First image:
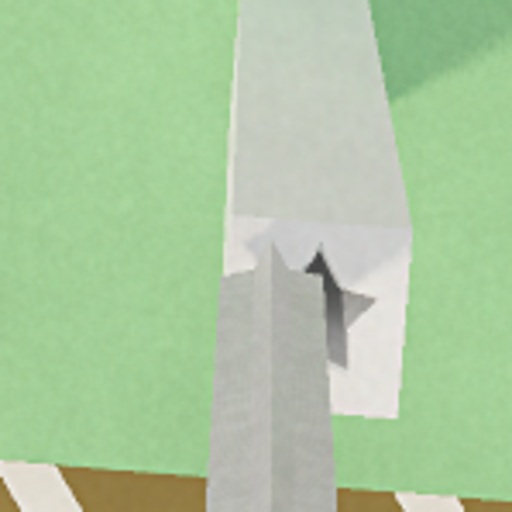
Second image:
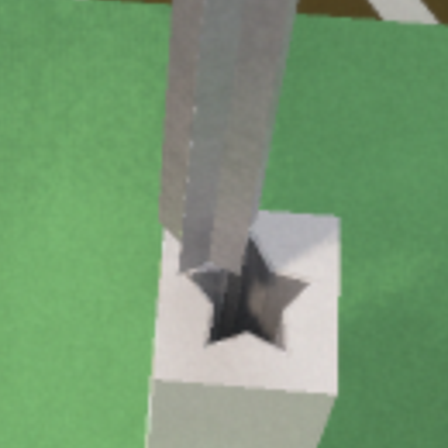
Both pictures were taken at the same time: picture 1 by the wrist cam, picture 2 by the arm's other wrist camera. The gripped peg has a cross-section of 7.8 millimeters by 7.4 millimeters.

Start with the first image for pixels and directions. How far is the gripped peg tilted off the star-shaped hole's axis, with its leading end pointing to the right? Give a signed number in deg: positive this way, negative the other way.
0

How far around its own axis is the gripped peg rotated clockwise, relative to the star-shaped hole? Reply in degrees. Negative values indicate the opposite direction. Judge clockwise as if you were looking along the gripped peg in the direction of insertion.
-5

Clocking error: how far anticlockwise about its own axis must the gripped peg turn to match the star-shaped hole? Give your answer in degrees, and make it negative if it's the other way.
-5

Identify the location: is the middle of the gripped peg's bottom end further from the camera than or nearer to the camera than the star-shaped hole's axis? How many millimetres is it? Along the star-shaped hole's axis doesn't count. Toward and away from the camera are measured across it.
3.7 mm nearer
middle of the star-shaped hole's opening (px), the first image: (314, 316)
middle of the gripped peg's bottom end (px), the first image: (271, 293)
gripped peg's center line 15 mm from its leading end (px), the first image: (271, 392)
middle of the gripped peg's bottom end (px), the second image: (207, 235)
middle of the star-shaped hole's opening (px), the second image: (249, 295)
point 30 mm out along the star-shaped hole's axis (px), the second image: (283, 132)
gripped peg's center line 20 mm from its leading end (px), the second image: (222, 123)
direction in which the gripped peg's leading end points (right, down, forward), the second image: [0.00, 0.53, 0.85]
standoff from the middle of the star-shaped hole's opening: 3.8 mm
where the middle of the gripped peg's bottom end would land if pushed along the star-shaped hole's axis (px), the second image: (205, 253)
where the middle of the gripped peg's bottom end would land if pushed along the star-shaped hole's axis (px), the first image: (271, 271)

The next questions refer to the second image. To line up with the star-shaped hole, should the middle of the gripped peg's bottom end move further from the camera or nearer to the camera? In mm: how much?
2.8 mm nearer

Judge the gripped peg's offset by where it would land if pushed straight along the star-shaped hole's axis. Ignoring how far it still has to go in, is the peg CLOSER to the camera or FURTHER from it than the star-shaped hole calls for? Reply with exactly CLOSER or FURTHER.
FURTHER
